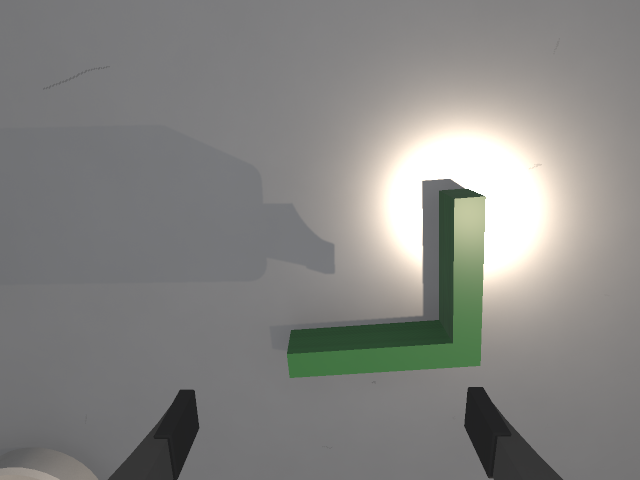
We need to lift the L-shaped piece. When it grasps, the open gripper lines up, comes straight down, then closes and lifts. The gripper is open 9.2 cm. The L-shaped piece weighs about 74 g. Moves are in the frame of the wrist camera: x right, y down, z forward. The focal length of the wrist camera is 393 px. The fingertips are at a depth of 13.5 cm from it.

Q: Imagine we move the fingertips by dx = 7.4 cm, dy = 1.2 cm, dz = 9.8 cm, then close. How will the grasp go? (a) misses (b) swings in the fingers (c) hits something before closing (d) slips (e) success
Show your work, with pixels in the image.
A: Open fingertips: [373, 358] and [529, 357]
Their height above the table: 1.7 cm
Way in: a finger hits the L-shaped piece at [375, 372].
Answer: c
